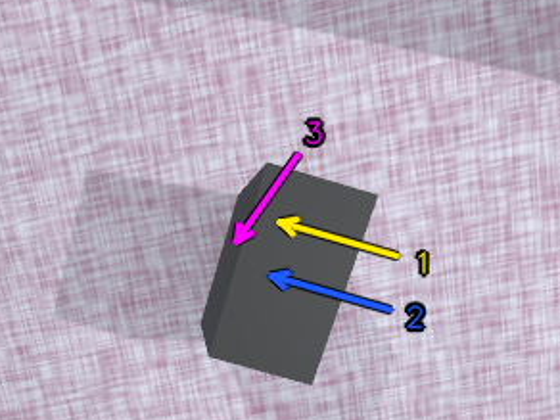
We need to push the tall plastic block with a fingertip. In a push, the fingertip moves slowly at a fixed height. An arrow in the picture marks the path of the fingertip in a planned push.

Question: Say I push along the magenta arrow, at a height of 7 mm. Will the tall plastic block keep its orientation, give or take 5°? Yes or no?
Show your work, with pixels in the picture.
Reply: The push goes from (297, 155) to (236, 241).
In the picture, it goes mostly down.
The center of mass is at (268, 274). Projected to the push's height, it's at (256, 271).
The push's line passes left of the center of mass.
Pushing down, left of the center of mass, turns it counterclockwise.
Answer: No
